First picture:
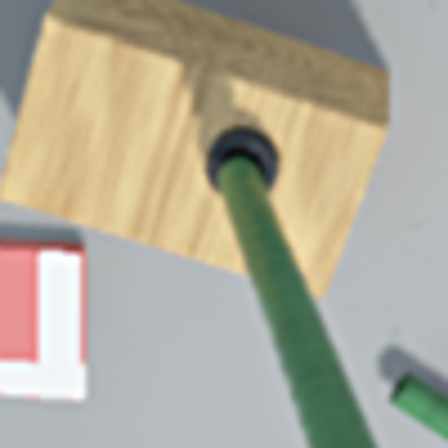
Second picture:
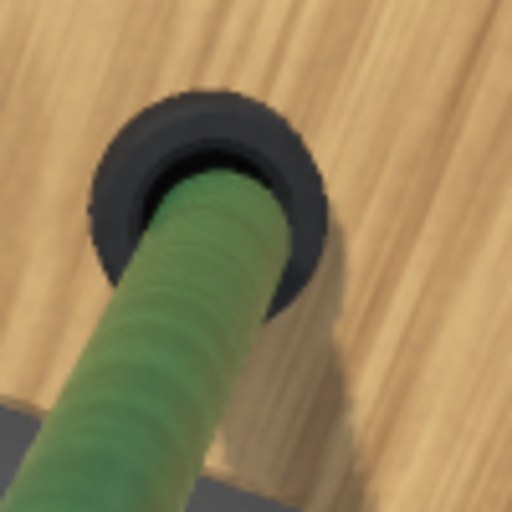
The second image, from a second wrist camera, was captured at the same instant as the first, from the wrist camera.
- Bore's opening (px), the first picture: [241, 170]
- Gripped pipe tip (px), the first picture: [238, 180]
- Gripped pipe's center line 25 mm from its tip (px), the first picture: [263, 243]
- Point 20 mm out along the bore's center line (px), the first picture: [227, 230]
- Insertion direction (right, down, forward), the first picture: [0.00, -0.38, 0.93]
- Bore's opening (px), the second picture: [211, 223]
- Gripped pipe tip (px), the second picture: [219, 241]
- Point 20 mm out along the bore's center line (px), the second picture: [257, 318]
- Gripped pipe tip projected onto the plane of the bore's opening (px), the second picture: [211, 224]
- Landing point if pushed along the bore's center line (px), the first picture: [241, 169]

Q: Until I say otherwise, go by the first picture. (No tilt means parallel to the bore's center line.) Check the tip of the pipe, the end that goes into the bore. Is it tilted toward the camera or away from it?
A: Away from it

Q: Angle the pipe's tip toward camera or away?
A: toward

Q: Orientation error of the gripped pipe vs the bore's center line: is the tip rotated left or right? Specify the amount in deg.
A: 11.3° left
